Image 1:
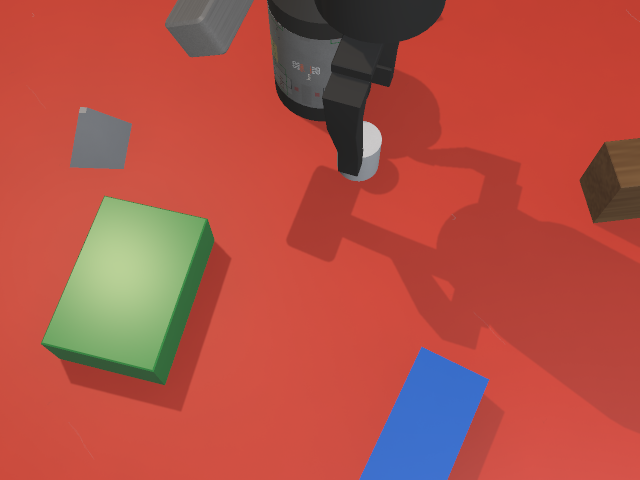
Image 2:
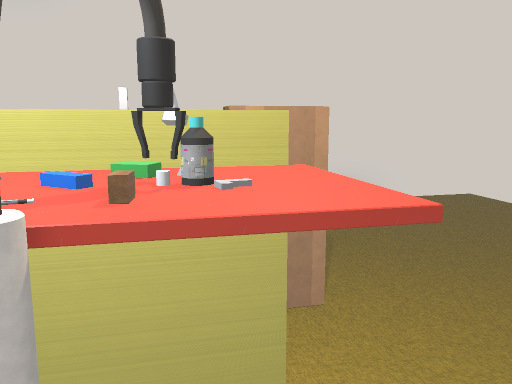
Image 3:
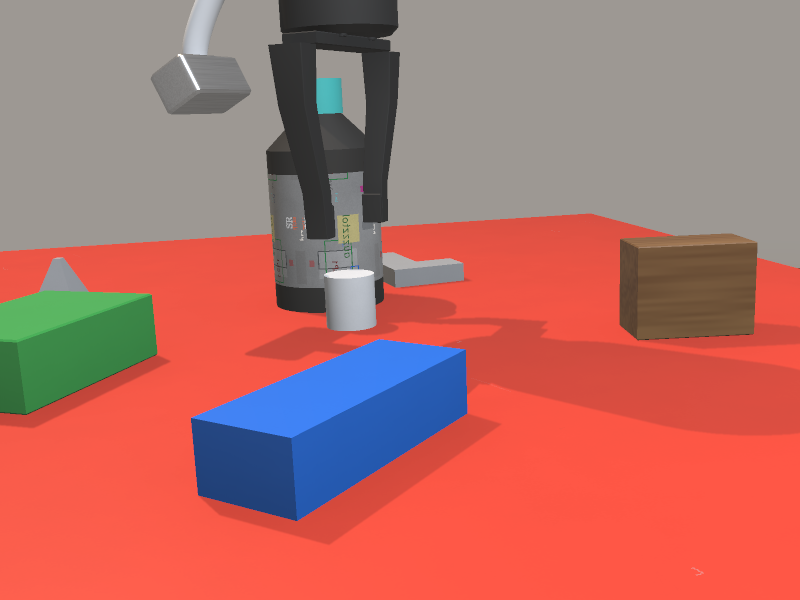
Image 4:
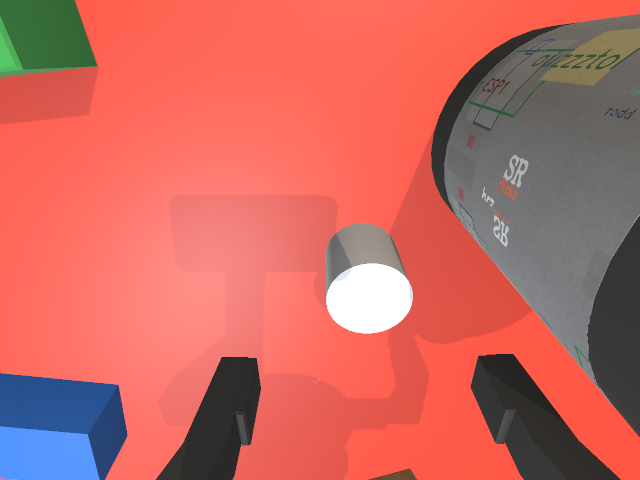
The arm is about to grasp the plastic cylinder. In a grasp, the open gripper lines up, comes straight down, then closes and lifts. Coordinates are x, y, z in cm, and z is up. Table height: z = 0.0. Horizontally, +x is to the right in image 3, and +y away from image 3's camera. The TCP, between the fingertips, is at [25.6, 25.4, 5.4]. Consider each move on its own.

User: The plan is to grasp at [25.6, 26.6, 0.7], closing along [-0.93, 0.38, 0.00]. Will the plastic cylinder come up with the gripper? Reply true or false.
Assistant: true

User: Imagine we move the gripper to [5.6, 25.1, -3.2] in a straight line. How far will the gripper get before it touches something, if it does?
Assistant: About 1.3 cm

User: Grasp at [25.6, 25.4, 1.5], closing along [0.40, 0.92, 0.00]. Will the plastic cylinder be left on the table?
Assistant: No

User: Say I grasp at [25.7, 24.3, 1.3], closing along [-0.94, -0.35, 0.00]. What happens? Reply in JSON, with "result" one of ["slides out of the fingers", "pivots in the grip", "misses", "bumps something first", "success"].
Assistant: {"result": "slides out of the fingers"}

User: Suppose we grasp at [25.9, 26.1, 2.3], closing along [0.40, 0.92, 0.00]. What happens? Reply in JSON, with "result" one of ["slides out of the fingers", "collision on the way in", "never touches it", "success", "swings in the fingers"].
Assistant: {"result": "success"}

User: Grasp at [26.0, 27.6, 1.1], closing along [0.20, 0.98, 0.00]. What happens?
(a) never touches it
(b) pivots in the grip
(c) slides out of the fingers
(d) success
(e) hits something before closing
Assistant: e

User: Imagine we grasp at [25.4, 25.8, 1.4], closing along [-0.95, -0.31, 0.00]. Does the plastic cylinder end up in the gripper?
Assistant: Yes

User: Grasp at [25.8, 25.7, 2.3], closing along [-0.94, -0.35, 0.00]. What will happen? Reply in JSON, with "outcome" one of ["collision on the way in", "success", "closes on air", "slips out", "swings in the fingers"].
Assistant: {"outcome": "success"}

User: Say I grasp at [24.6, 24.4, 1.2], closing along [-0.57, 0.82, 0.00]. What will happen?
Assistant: A finger catches its edge, and pushes it aside.

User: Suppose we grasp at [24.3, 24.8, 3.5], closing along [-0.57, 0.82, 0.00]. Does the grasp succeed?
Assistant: No

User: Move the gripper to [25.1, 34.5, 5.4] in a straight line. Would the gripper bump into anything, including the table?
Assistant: Yes.

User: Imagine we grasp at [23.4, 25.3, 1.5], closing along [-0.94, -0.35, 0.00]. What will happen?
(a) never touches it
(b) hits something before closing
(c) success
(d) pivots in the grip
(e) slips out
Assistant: b

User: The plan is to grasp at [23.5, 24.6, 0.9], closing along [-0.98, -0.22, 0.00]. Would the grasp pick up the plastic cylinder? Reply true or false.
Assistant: false

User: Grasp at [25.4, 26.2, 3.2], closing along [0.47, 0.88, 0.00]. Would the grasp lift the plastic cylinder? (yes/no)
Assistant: no
